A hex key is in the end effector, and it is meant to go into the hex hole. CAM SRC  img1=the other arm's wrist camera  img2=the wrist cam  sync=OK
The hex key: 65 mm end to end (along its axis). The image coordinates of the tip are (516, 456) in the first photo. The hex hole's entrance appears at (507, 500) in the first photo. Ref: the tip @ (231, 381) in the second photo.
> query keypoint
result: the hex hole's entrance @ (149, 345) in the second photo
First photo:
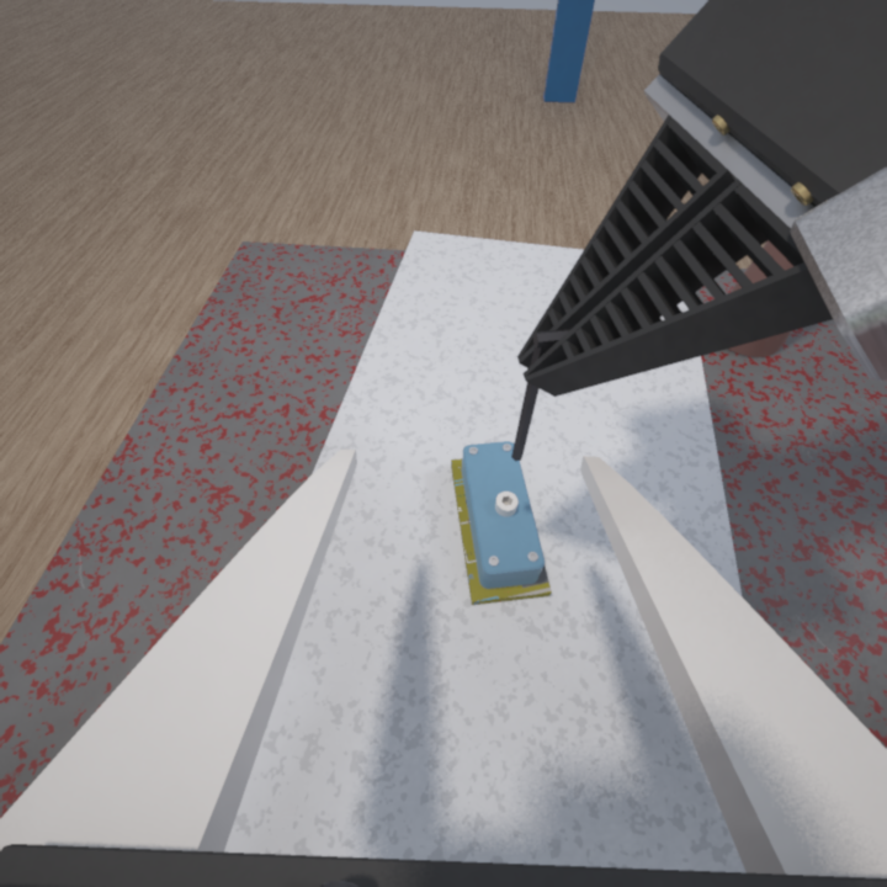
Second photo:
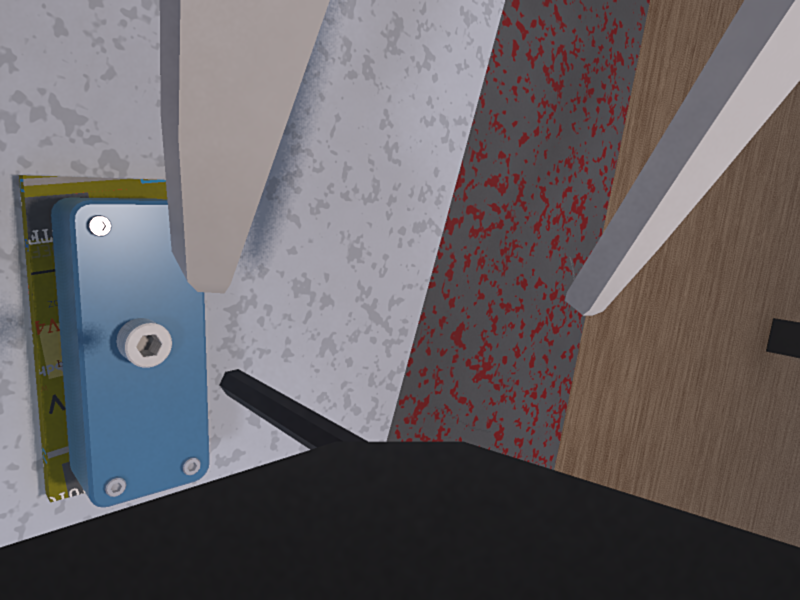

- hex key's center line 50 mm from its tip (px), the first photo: (536, 370)
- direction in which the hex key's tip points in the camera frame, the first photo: [0.00, 0.58, 0.81]
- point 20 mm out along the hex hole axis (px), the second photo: (181, 366)
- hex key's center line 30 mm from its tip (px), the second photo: (324, 437)
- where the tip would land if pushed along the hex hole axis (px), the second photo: (154, 334)
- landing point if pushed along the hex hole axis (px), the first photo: (505, 505)

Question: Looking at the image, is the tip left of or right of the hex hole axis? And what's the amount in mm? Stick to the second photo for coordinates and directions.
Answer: right, 1.2 mm

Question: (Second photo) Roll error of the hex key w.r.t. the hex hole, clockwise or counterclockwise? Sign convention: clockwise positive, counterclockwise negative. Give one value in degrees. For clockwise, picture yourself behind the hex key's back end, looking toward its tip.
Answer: -2

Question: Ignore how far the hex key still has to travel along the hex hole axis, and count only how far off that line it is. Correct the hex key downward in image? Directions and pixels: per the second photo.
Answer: Yes

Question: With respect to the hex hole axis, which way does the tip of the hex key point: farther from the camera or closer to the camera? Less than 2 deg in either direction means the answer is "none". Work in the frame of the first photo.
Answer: none

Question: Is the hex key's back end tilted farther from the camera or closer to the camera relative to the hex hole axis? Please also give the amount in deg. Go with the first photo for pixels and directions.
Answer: 0 deg
